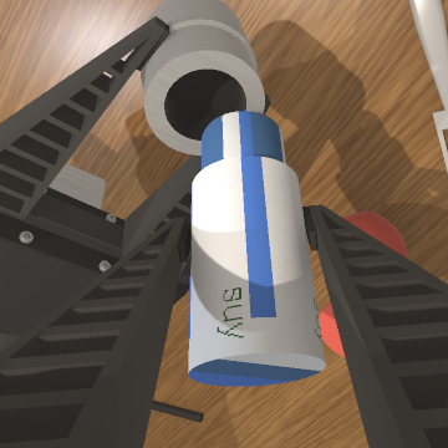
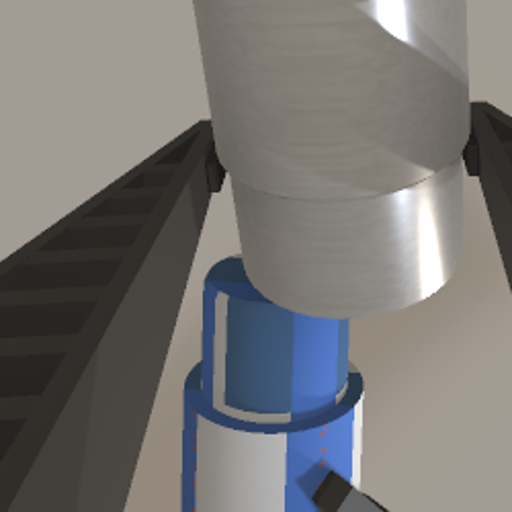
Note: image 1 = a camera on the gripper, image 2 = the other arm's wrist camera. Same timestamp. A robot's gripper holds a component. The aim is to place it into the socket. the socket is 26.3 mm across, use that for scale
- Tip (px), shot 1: (242, 136)
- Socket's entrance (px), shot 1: (206, 106)
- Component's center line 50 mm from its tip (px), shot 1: (251, 286)
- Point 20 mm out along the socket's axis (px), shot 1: (212, 141)
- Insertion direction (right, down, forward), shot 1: [-0.17, -0.57, 0.80]
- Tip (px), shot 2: (278, 273)
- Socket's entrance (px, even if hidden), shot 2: (353, 241)
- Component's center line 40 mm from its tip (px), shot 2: (271, 491)
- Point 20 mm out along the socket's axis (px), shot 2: (362, 333)
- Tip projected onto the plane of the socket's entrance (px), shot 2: (274, 246)
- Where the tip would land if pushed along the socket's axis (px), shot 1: (239, 127)
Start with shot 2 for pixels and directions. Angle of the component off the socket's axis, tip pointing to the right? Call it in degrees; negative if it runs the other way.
8
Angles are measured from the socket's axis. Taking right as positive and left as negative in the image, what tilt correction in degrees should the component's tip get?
-8°
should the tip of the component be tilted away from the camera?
no
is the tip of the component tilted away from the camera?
yes
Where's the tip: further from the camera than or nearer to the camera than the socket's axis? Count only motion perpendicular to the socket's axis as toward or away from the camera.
Further
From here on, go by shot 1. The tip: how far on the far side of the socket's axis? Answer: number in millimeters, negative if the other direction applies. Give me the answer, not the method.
11
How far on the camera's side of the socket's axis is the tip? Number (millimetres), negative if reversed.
-11
